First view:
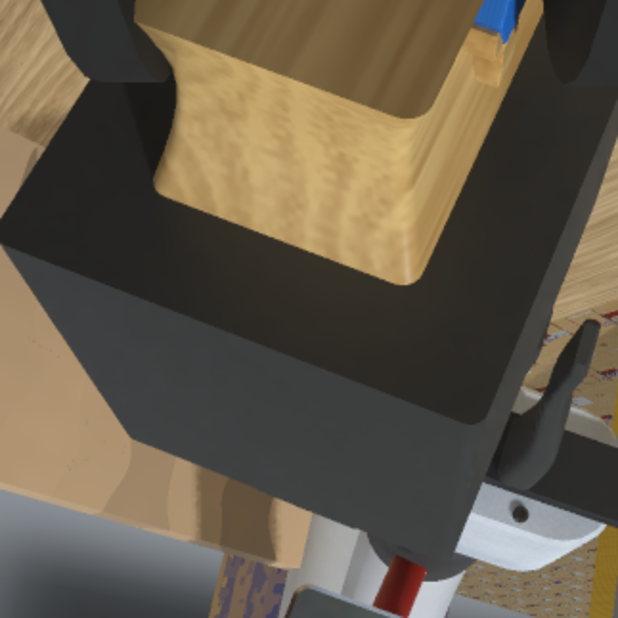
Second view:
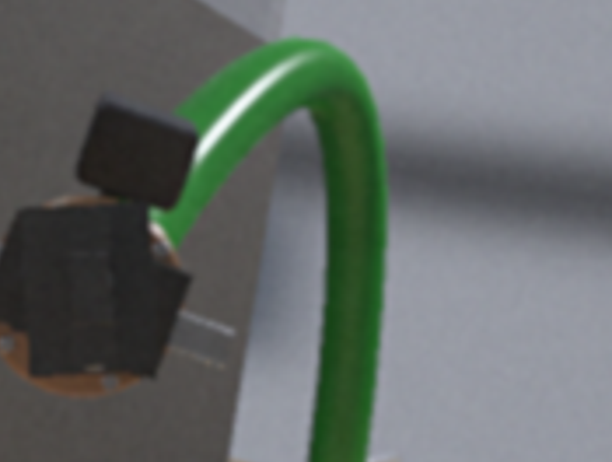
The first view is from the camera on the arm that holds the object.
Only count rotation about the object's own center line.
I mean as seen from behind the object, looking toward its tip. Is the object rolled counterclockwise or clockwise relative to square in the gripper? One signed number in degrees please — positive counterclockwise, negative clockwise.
-24
